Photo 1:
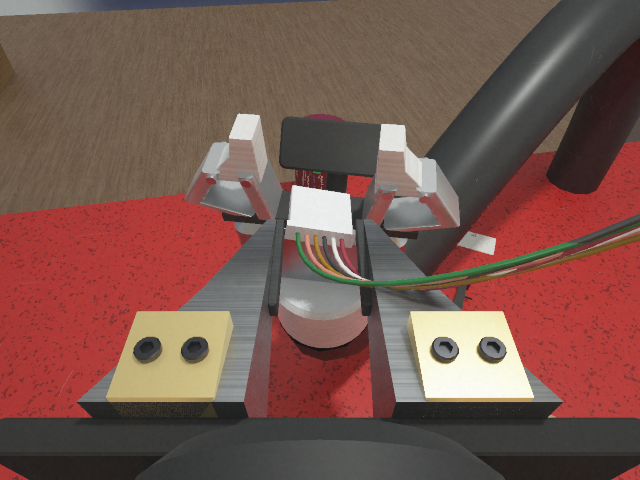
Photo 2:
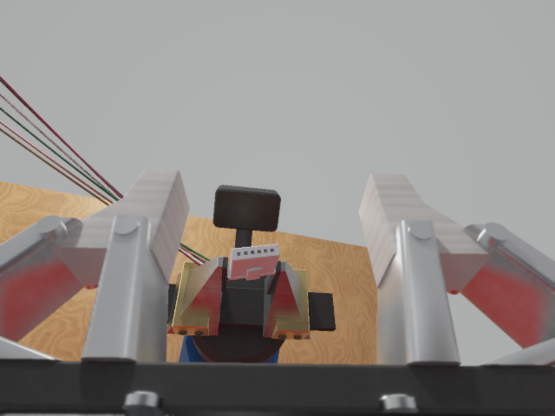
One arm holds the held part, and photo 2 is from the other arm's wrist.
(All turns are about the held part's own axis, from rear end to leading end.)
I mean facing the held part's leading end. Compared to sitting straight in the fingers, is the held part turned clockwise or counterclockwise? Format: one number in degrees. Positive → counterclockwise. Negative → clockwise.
11
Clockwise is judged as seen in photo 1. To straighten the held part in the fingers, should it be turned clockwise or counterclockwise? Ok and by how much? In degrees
Counterclockwise, 11 degrees
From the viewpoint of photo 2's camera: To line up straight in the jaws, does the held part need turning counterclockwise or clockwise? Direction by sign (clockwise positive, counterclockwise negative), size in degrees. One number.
11
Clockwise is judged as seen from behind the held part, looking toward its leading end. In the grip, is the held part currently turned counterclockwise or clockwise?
Clockwise
